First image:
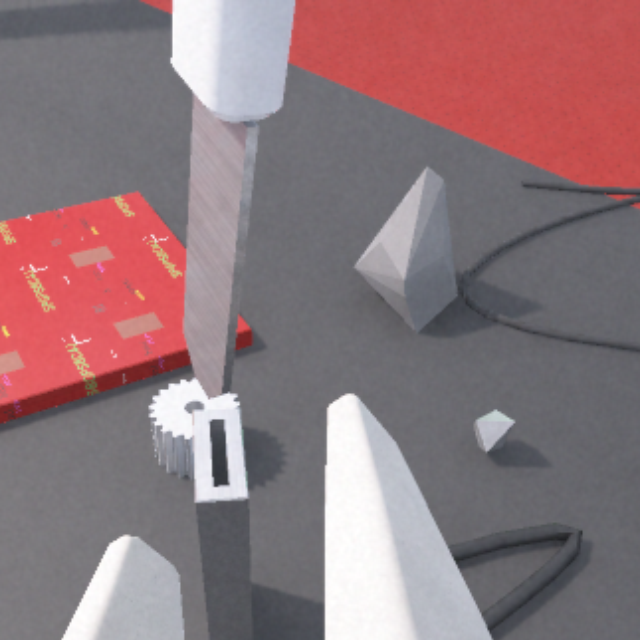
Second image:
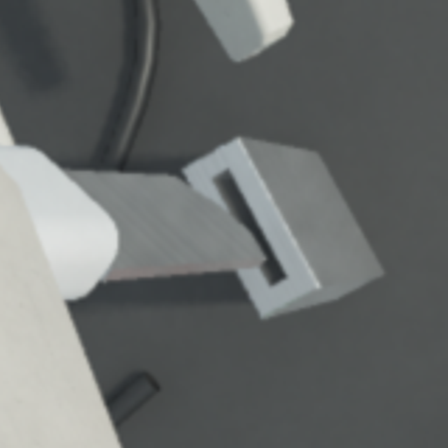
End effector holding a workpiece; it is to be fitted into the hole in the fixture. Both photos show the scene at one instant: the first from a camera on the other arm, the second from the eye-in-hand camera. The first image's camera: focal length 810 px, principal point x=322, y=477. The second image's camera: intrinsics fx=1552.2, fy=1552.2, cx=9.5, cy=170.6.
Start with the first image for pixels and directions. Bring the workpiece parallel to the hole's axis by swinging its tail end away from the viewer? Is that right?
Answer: Yes
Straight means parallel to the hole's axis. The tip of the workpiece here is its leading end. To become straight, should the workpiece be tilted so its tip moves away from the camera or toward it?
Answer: It should be tilted so its tip moves toward the camera.
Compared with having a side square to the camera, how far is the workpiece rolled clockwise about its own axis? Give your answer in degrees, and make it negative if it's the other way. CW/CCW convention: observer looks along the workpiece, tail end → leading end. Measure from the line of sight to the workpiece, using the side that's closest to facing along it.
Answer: -26
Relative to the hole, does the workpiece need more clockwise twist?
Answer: Yes.
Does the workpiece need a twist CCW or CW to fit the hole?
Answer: It needs a 21° twist CW.
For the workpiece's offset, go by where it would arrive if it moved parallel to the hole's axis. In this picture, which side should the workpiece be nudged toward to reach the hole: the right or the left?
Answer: It should be nudged toward the right.
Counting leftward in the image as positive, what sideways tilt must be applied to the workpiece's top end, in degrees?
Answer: 6°
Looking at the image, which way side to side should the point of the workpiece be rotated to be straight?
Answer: Right
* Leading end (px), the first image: x=204, y=387
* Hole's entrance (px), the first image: x=219, y=451
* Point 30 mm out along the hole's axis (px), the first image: x=212, y=353
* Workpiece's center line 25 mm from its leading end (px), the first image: x=210, y=297
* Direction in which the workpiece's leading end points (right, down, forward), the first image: [-0.16, 0.64, 0.75]
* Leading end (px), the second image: x=232, y=221
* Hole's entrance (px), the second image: x=249, y=227
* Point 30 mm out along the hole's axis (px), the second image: x=206, y=228
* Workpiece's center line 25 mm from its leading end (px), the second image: x=174, y=221
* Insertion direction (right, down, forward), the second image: [0.38, 0.03, 0.93]
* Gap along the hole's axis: 20.6 mm
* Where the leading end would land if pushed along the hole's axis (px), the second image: x=260, y=220
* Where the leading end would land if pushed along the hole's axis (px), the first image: x=209, y=452
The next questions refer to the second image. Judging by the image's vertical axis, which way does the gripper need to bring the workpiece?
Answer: Down
